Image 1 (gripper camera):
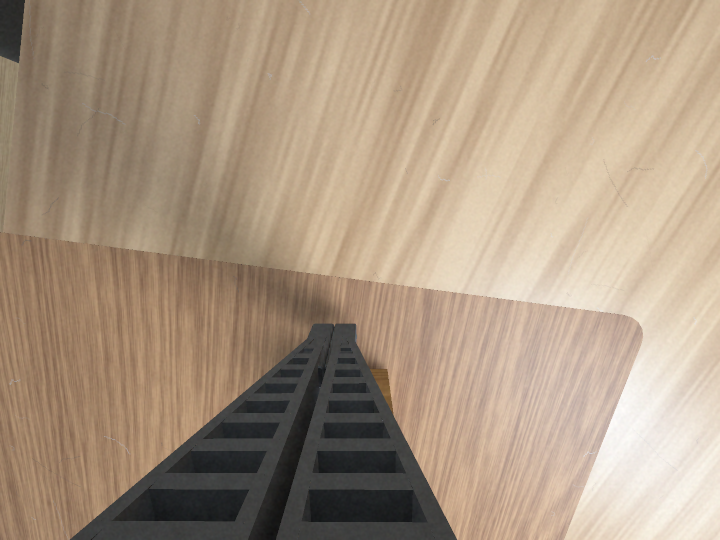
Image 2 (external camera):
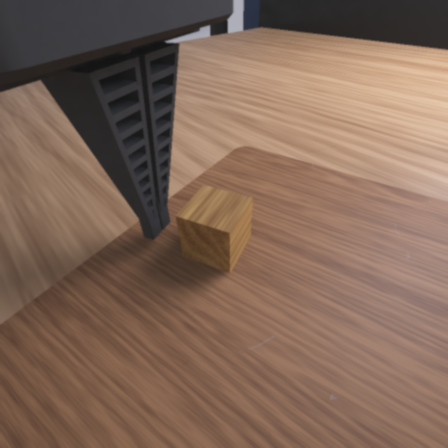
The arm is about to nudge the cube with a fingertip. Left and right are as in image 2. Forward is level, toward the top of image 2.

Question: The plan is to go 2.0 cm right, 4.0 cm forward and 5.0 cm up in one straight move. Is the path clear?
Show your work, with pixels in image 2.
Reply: Path of the gripper's tip: (157, 229) to (186, 128)
Height above the table: 0.7 cm to 5.7 cm
Nothing is in the way.
Answer: Yes.
